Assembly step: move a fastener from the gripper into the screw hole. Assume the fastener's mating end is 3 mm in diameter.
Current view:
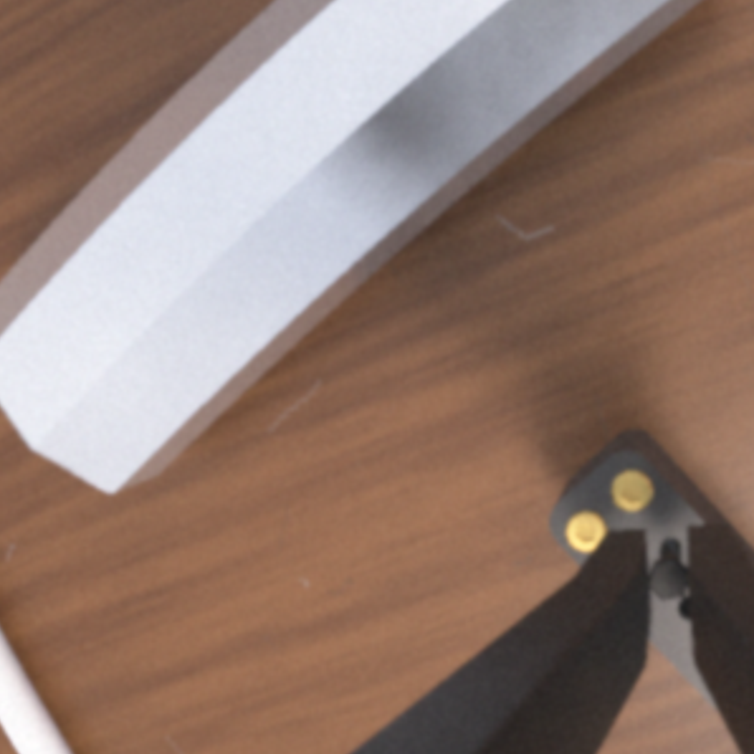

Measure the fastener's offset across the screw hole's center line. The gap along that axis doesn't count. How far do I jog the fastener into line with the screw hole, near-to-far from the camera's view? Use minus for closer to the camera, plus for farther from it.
+10.2 mm

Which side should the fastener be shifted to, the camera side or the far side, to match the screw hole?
The far side, 10.2 mm.

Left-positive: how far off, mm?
2.9 mm

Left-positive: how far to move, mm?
-2.9 mm
